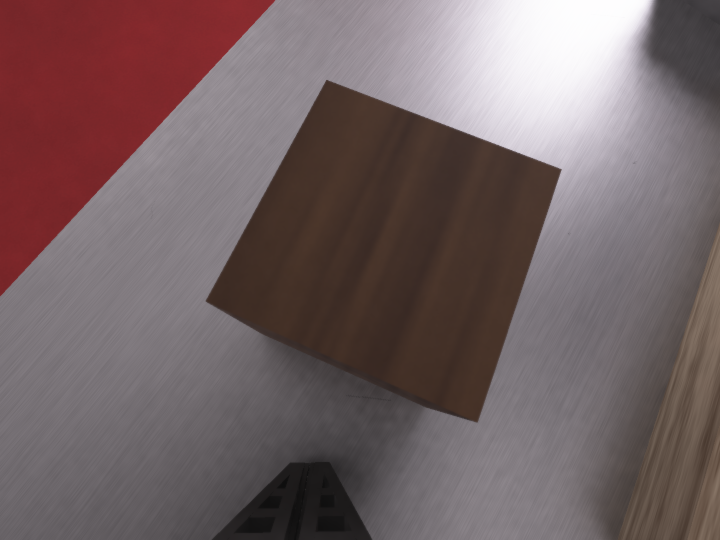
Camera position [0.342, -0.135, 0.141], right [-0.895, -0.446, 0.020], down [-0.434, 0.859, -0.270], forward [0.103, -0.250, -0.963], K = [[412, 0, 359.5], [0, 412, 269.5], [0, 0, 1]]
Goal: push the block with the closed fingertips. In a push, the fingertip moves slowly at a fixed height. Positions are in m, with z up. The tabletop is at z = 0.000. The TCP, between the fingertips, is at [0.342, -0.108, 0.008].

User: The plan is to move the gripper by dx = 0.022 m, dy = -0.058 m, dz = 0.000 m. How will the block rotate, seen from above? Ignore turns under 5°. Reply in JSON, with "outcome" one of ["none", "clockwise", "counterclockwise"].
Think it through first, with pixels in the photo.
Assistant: The push goes from [310, 472] to [334, 267].
In the photo, it goes mostly up.
The center of mass is at [383, 267]. Projected to the push's height, it's at [379, 283].
The push's line passes left of the center of mass.
Pushing up, left of the center of mass, turns it clockwise.
Answer: {"outcome": "clockwise"}
